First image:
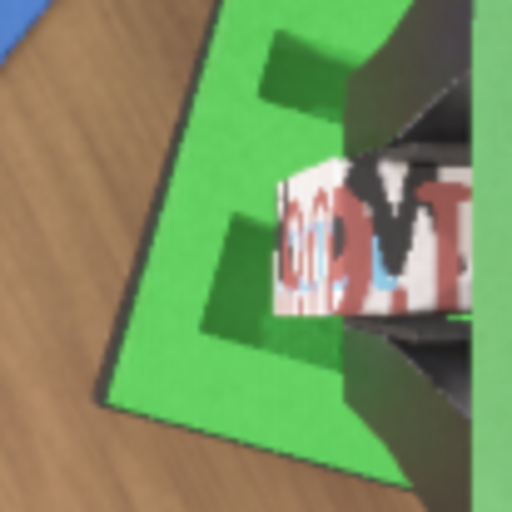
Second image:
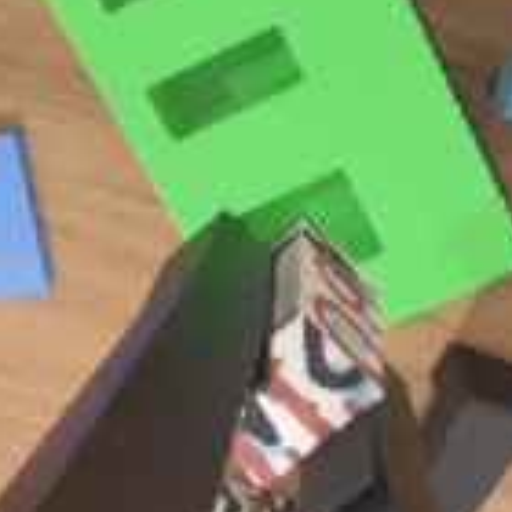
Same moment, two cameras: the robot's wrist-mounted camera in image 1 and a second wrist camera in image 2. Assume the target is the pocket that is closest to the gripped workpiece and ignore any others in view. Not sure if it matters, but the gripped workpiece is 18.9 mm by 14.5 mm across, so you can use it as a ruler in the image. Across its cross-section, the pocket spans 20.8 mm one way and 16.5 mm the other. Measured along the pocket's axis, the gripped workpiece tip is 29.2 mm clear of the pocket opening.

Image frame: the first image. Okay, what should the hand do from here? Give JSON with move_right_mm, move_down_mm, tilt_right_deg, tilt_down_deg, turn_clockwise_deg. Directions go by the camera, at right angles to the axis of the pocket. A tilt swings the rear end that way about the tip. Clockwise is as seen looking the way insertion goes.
{"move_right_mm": -1.4, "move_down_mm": 4.2, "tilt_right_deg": 0, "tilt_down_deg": 0, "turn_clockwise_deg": 16}
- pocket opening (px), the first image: [291, 293]
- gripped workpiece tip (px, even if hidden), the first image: [356, 251]
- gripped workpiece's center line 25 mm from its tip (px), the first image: [419, 239]
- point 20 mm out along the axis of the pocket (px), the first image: [326, 289]
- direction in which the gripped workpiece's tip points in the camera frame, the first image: [-0.18, 0.07, 0.98]
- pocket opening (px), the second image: [306, 236]
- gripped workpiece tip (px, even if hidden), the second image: [289, 290]
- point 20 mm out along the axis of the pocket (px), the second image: [303, 289]
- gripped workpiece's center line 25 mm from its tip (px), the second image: [281, 382]
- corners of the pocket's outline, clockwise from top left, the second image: [225, 220], [341, 166], [386, 252], [272, 303]
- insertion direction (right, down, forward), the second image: [0.02, -0.34, 0.94]
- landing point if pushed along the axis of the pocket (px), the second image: [295, 213]
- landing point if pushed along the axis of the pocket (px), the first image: [302, 261]

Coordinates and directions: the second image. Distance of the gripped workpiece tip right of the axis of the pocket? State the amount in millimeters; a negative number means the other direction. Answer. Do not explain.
-2

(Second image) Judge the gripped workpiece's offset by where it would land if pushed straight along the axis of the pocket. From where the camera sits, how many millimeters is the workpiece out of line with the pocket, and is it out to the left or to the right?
2 mm, to the left
